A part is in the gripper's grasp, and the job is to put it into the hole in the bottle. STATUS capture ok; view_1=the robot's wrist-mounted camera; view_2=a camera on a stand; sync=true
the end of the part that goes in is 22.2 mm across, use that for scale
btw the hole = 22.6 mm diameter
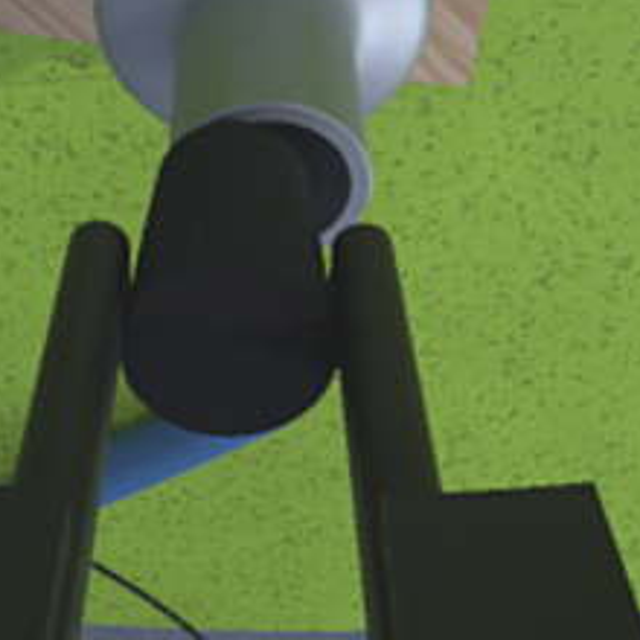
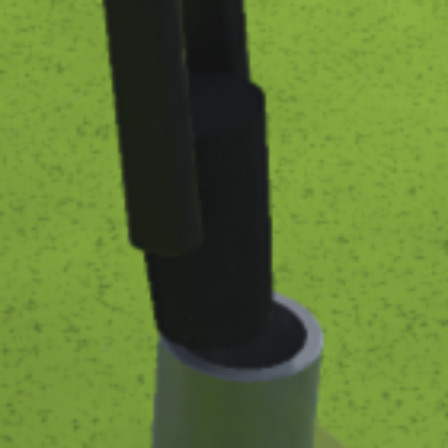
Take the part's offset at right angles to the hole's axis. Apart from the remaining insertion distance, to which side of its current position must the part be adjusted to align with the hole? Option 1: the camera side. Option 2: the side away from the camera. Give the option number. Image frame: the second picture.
2
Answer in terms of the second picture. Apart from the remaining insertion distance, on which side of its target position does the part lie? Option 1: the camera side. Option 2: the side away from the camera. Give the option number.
1
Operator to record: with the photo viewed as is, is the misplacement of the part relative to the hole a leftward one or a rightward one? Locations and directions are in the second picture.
Leftward
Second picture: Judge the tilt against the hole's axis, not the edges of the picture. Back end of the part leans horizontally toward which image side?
Left
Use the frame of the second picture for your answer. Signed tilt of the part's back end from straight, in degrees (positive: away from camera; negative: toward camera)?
+2°
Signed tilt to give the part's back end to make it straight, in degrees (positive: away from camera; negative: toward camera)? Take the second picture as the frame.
-2°
